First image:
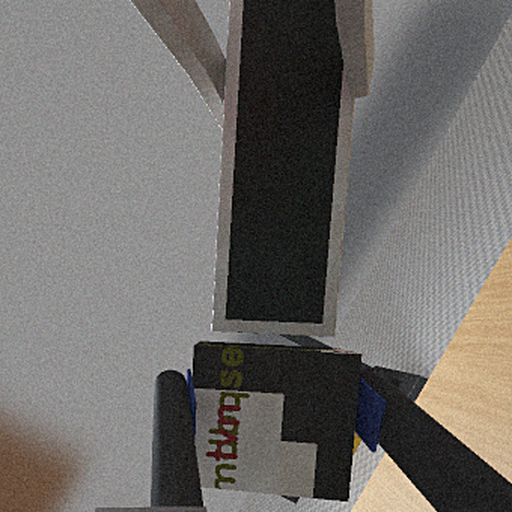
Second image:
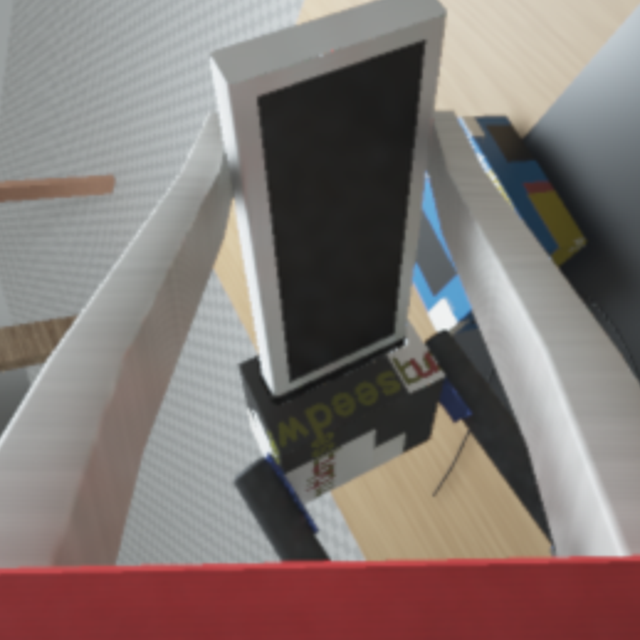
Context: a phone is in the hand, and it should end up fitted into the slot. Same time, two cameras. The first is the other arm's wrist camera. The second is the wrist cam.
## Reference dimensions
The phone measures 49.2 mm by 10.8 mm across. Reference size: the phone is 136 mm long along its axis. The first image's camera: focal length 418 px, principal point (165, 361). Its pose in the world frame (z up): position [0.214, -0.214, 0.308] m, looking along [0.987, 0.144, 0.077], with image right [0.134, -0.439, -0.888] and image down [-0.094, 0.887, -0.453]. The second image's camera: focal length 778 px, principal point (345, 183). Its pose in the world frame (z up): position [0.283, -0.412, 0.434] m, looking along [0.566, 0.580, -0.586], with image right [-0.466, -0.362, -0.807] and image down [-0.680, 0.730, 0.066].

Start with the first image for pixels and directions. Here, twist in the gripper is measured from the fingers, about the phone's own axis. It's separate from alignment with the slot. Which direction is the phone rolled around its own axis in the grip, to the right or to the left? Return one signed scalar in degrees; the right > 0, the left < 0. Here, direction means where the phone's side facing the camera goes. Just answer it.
26
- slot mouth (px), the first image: (269, 346)
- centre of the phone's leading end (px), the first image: (270, 333)
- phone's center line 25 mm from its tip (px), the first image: (275, 272)
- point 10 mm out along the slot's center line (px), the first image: (271, 322)
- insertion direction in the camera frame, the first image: [-0.04, 0.99, 0.10]
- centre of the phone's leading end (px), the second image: (335, 352)
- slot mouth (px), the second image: (335, 359)
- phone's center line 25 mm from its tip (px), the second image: (335, 314)
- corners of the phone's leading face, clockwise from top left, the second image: (261, 369), (392, 310), (407, 335), (274, 397)
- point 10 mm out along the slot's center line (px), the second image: (335, 345)
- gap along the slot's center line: 5.2 mm
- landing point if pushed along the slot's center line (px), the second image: (335, 359)
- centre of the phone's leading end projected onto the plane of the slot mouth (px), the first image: (270, 346)
